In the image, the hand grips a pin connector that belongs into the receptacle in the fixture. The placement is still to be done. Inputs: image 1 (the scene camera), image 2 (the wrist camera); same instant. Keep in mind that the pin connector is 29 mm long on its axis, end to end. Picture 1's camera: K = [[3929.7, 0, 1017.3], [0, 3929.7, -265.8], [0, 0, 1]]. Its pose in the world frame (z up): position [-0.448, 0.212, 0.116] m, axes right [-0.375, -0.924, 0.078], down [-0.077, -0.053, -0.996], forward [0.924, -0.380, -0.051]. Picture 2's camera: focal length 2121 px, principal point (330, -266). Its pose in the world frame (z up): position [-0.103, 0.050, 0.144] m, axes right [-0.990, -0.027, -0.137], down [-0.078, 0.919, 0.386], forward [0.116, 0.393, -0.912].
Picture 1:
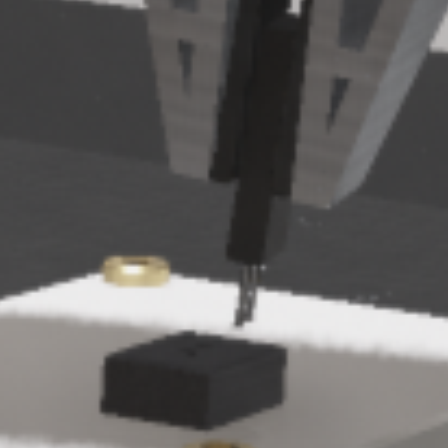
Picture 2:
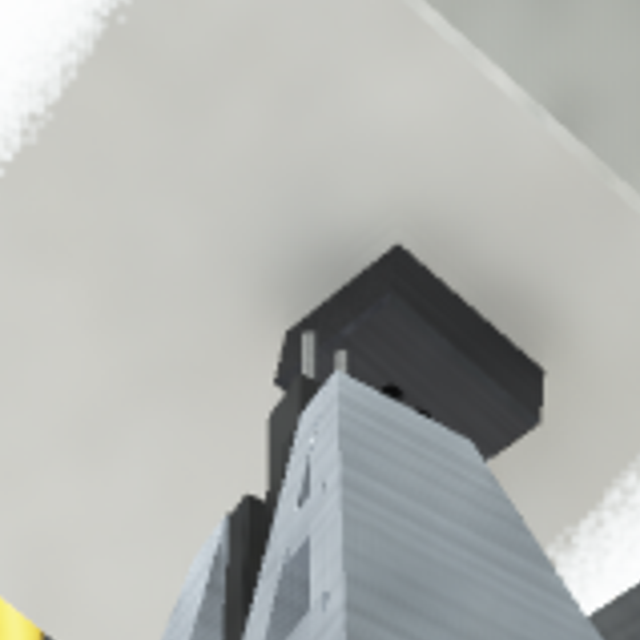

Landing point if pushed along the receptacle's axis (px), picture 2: (329, 334)
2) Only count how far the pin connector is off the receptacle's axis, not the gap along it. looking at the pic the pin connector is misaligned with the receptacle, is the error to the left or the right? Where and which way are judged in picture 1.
to the right
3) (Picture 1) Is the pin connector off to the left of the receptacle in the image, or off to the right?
It's off to the right.
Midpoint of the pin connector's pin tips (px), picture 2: (326, 346)
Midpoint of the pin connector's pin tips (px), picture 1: (243, 323)
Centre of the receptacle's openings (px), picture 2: (405, 407)
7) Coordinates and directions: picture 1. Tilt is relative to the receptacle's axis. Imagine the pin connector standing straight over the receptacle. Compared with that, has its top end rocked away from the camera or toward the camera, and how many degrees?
Toward the camera, 7 degrees.
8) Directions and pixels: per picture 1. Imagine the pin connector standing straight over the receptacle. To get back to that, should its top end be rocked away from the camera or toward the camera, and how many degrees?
Away from the camera, 7 degrees.
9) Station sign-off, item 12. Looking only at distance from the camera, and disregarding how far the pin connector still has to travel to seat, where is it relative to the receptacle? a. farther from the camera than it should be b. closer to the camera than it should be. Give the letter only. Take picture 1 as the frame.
a
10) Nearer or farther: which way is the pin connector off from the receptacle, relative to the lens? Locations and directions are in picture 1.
Farther
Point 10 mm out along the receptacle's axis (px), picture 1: (204, 239)
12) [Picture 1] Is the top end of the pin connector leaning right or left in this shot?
Right.
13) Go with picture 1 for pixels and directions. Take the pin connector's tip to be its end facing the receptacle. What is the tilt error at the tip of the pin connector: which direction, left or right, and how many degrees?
Left, 5°
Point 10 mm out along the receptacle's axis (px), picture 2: (388, 520)
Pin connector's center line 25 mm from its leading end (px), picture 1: (286, 64)
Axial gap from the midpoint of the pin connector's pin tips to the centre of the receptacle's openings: 1 mm
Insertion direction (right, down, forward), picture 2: [0.14, -0.39, 0.91]
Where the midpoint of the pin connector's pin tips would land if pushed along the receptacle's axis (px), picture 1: (242, 336)
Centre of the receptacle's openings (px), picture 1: (197, 349)
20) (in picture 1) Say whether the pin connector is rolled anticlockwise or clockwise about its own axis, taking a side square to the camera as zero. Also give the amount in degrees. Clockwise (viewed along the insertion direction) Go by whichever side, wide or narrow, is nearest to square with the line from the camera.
Hard to tell from this view: somewhere between 31° clockwise and 21° anticlockwise. A closer look or another angle would help.
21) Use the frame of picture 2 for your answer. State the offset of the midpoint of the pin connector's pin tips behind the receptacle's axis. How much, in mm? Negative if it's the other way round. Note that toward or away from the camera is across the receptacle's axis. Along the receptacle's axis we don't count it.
-4
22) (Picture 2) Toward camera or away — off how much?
4 mm toward the camera.
